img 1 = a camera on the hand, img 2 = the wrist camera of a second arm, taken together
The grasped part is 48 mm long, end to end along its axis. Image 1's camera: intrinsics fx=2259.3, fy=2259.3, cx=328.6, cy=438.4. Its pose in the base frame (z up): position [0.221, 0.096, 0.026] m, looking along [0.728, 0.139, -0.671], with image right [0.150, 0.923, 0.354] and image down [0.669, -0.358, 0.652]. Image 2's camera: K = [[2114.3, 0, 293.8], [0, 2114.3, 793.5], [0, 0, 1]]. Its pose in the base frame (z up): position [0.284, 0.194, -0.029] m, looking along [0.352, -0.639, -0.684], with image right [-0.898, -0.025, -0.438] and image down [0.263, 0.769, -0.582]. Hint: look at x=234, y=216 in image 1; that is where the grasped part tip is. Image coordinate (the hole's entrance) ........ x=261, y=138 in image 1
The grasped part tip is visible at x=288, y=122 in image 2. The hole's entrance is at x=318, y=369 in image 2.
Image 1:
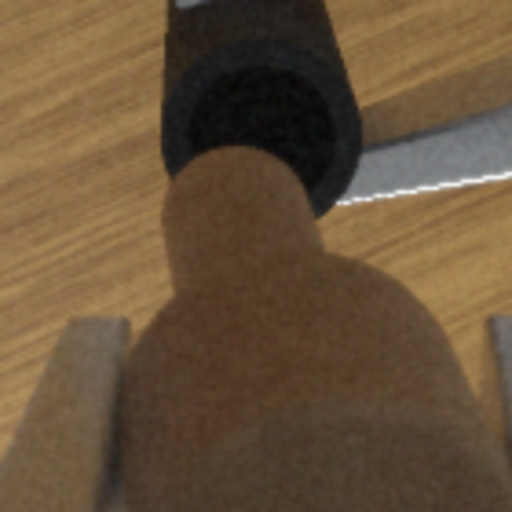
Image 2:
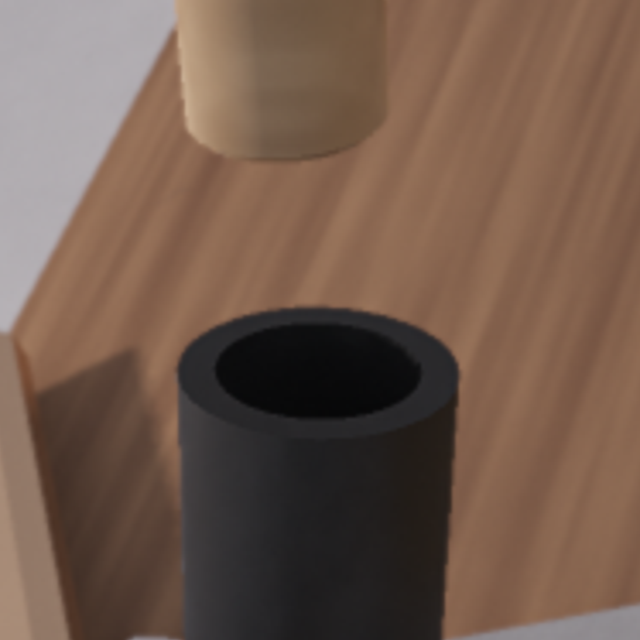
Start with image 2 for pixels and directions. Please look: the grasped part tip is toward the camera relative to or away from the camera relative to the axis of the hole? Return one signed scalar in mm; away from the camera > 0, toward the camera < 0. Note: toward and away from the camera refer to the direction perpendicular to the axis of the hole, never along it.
2
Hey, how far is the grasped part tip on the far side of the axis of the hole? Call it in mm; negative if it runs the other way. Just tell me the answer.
2
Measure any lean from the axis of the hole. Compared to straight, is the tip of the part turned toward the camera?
No
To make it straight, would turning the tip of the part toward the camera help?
Yes
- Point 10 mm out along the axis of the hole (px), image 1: x=266, y=178
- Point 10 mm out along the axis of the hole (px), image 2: x=322, y=154
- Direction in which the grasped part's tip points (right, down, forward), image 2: [0.06, 0.75, 0.66]
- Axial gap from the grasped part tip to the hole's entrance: 10 mm
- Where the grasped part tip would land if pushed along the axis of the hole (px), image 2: x=286, y=343
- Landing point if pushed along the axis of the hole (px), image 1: x=231, y=172
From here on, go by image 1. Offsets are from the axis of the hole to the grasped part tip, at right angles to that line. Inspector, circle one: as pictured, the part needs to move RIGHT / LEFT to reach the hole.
Right
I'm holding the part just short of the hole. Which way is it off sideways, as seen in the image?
Left.
